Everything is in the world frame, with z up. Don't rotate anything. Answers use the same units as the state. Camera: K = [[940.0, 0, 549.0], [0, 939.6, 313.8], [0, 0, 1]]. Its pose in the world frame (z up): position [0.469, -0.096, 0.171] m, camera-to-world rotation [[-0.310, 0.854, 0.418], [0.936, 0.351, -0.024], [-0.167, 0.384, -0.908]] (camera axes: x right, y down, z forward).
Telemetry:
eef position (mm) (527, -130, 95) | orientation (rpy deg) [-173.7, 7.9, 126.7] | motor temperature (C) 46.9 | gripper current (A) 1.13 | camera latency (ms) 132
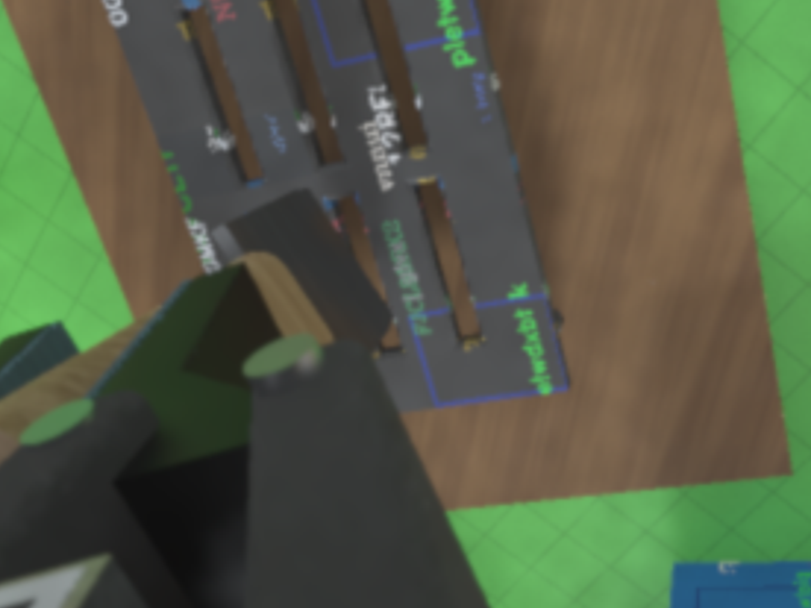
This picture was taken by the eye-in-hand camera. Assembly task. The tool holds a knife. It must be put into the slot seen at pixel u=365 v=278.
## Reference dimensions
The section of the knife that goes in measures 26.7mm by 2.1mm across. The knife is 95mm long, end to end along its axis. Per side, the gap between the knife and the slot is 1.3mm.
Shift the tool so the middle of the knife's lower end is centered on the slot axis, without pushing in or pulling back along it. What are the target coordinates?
(532, -127, 95)
